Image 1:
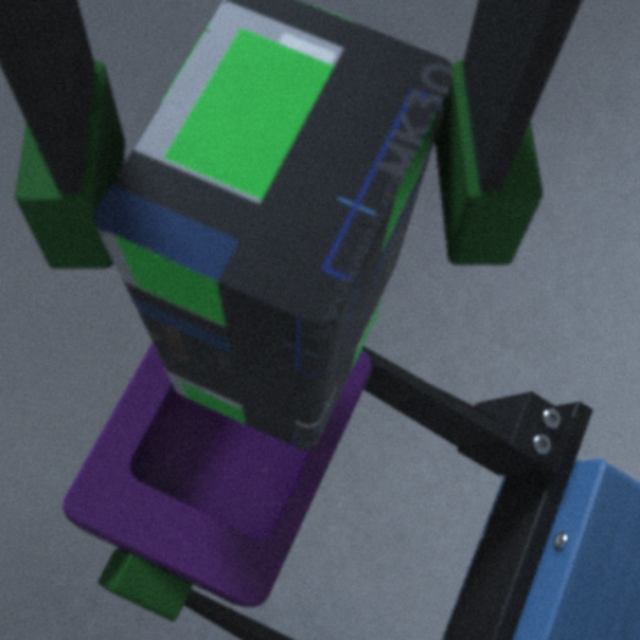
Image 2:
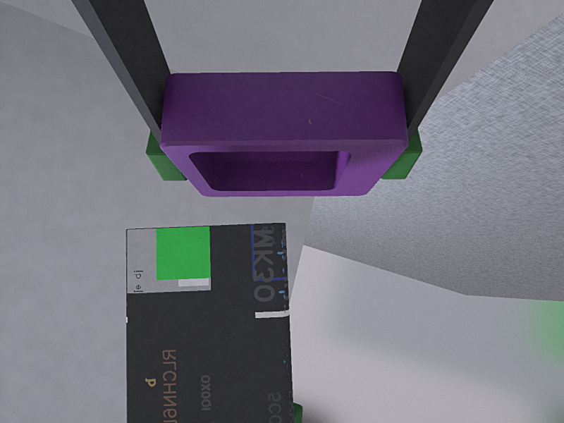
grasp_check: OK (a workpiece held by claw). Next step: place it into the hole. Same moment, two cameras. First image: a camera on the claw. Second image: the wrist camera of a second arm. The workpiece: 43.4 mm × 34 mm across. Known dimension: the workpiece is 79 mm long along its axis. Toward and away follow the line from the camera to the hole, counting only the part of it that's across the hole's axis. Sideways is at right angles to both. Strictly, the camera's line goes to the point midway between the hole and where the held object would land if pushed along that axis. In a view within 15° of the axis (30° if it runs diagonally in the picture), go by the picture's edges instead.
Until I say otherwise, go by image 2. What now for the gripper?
Swing the workpiece's back end 3° to the left and 8° nearer to the camera, pivoting on its leading end. Move the workpiece 1.73 cm to the right and 0.22 cm nearer to the camera. Then push it straight in.
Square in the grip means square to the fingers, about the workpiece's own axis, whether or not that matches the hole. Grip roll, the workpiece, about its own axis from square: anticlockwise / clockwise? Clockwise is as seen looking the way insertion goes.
Clockwise
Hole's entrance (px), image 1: (241, 420)
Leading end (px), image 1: (283, 336)
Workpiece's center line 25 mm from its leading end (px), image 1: (282, 294)
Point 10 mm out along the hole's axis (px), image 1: (245, 411)
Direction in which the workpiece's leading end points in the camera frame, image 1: [-0.02, 0.31, 0.95]
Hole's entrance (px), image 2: (271, 174)
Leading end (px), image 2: (216, 227)
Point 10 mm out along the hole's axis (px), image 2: (271, 203)
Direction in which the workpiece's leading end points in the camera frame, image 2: [-0.04, -1.00, 0.08]
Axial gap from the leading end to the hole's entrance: 1.77 cm
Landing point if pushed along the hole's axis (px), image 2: (218, 174)
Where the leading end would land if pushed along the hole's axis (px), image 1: (272, 357)
